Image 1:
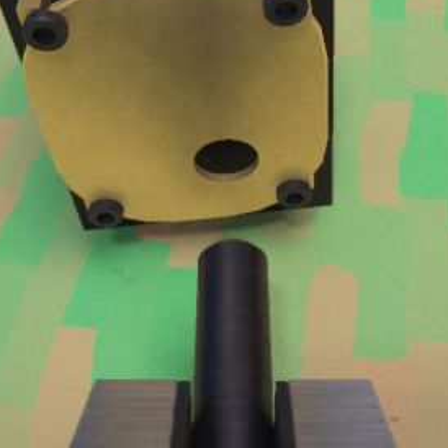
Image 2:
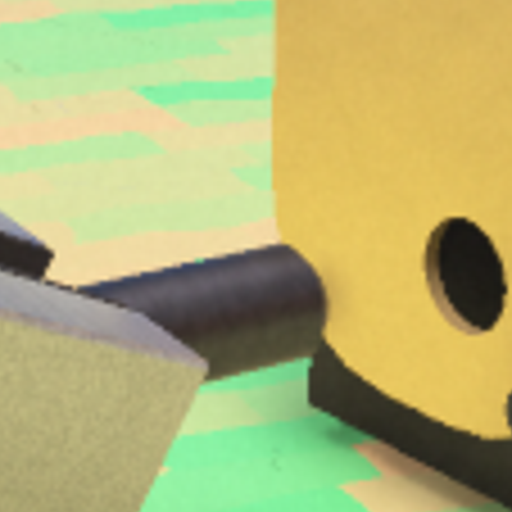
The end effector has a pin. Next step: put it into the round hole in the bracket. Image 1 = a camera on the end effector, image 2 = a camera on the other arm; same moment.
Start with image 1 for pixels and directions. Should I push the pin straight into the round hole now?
Not yet. Swing the pin's tail end 4° right, pivoting on its tip. Shift the pin 2.1 mm away from the camera. Then slide it straight in.
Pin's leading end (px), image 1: (232, 253)
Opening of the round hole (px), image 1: (226, 161)
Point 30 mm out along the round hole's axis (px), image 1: (239, 351)
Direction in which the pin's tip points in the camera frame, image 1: [0.00, -0.67, 0.75]
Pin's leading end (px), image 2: (303, 298)
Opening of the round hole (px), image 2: (464, 276)
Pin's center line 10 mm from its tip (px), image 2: (196, 323)
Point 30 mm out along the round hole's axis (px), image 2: (173, 359)
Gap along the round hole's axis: 17.5 mm
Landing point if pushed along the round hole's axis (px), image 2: (466, 252)
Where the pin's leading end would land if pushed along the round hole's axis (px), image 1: (225, 152)
